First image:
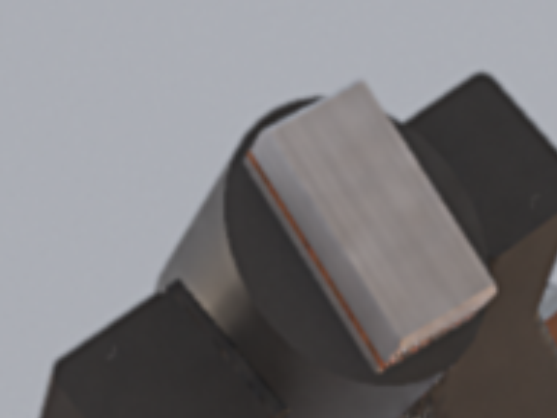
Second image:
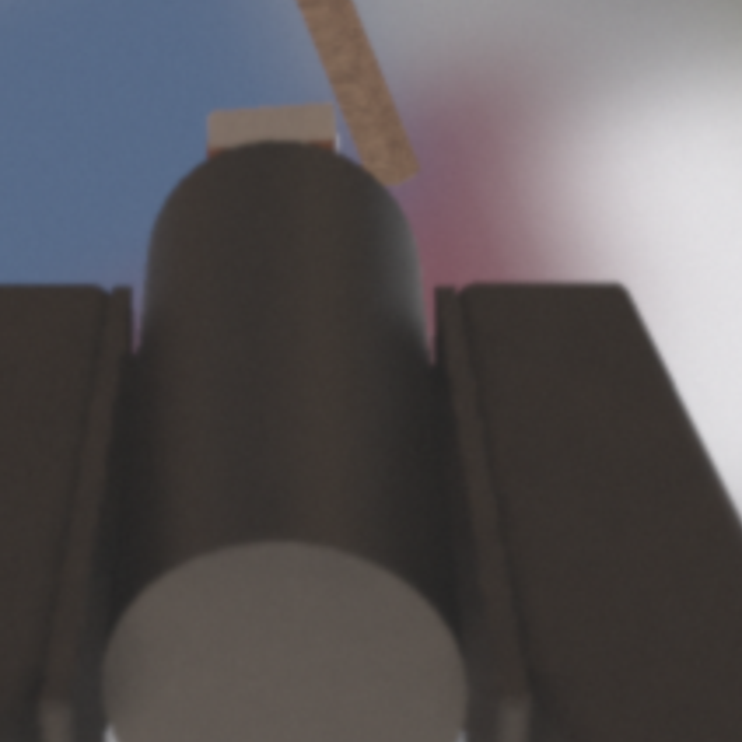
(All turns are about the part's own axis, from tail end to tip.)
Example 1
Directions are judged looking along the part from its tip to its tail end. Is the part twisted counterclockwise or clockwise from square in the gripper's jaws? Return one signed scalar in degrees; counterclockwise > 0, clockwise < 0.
-5.1

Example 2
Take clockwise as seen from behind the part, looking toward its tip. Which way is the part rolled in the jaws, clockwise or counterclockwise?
counterclockwise
